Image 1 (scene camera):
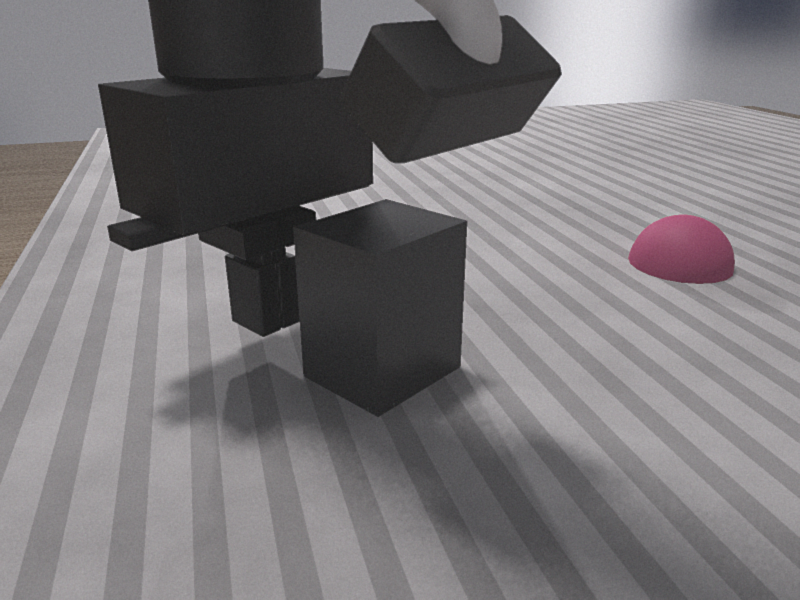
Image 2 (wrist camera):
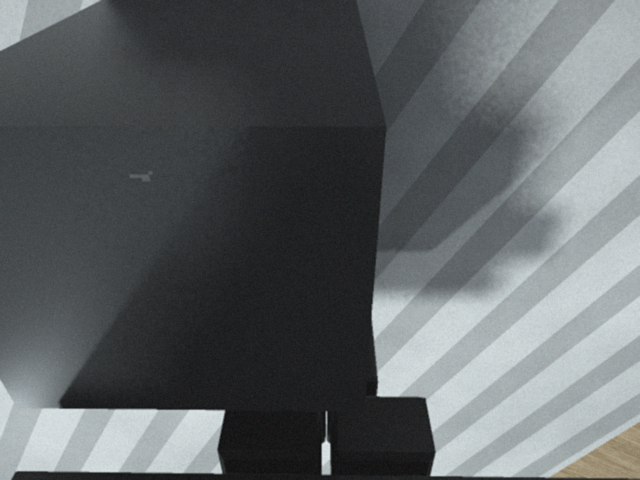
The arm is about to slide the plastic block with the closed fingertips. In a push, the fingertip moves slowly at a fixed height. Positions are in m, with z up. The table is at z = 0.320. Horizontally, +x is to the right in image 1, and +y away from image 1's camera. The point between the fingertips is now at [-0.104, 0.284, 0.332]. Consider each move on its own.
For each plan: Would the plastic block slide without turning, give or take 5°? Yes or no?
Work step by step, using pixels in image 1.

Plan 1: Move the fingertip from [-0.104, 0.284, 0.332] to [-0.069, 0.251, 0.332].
Center of mass: [382, 301]
Path: [266, 321] to [346, 361]
Looking along the push, its line passes 0.018 m right of the center of mass.
Pushing on the right turns it counterclockwise.
Answer: No

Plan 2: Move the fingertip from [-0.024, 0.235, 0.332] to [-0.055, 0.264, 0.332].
Center of mass: [382, 301]
Path: [473, 386] to [383, 345]
The line of the push goes through the center of mass.
That leaves almost no lever to turn it.
Answer: Yes

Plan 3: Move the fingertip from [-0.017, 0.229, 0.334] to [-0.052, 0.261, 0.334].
Center of mass: [382, 301]
Path: [497, 391] to [392, 344]
The line of the push goes through the center of mass.
That leaves almost no lever to turn it.
Answer: Yes
